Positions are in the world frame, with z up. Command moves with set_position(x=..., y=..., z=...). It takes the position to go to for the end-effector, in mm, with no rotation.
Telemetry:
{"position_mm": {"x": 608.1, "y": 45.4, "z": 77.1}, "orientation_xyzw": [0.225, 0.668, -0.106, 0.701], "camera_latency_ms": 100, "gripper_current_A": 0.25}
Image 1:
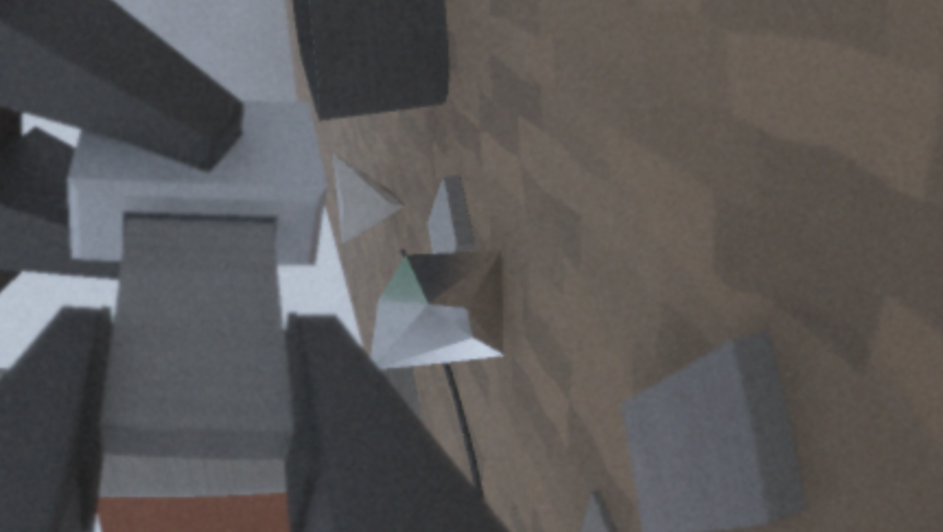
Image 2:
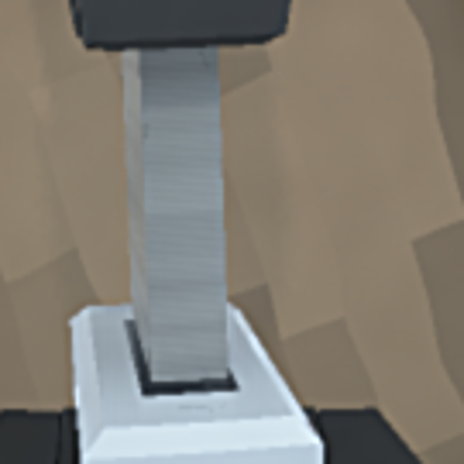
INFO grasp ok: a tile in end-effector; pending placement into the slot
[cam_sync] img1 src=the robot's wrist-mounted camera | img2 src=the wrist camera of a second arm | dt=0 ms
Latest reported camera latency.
100 ms
